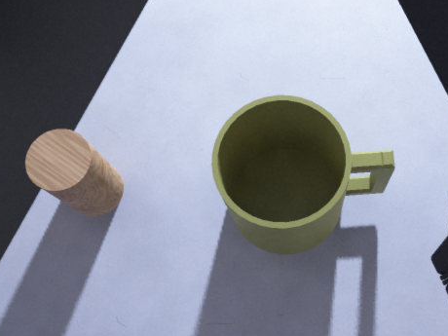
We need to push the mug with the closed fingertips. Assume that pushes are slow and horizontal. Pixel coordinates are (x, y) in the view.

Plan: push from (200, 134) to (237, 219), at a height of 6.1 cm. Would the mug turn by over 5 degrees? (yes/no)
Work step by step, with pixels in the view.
In the view, it goes mostly down.
The center of mass is at (293, 183). Projected to the push's height, it's at (292, 174).
The push's line passes left of the center of mass.
Pushing down, left of the center of mass, turns it counterclockwise.
Answer: yes
